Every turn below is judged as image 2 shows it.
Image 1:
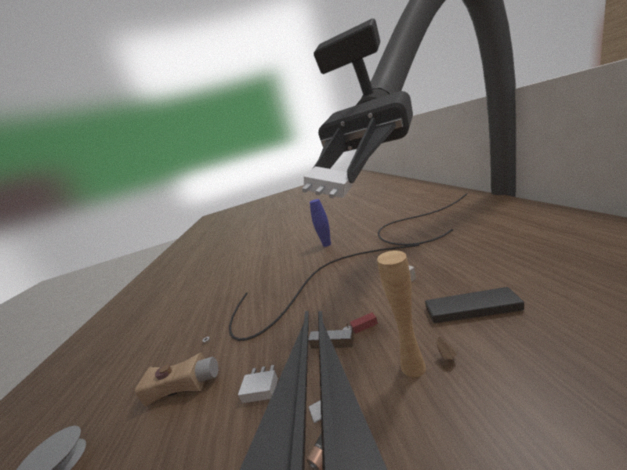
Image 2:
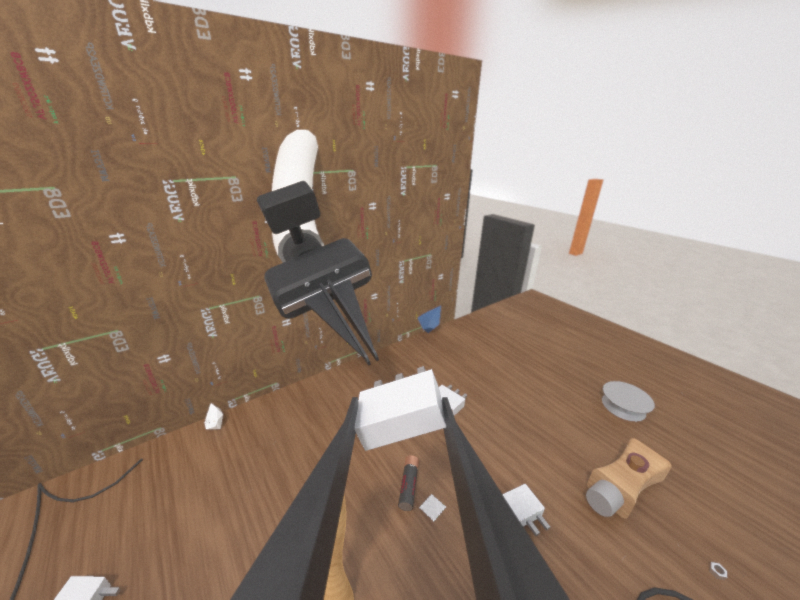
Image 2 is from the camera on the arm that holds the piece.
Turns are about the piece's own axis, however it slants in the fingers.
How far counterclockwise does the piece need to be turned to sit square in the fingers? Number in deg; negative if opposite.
-20
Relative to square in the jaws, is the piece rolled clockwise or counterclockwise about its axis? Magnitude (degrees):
20° counterclockwise
